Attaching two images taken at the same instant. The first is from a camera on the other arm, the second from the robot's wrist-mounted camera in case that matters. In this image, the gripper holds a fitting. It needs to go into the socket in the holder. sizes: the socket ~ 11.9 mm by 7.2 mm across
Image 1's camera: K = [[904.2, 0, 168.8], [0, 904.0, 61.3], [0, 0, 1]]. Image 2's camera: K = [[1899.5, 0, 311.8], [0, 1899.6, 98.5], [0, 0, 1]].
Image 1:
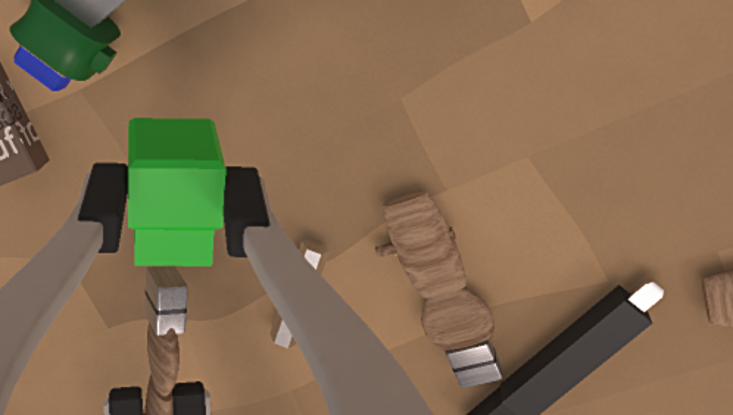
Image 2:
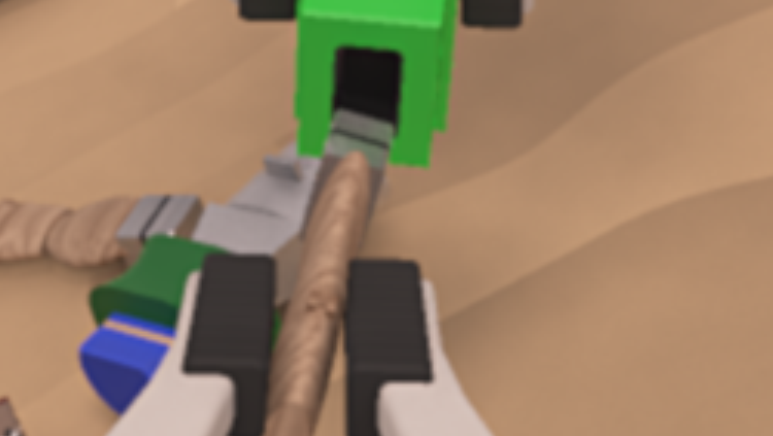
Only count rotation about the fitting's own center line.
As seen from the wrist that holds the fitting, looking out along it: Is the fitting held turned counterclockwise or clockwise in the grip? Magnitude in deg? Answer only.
clockwise, 13 deg
